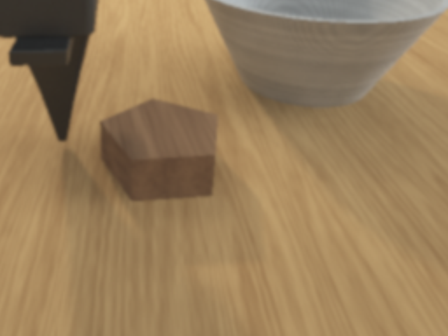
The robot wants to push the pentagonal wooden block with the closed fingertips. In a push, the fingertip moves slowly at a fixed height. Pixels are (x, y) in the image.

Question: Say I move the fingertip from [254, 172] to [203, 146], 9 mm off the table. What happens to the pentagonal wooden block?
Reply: It slides, and turns counterclockwise by about 15° (seen from above).
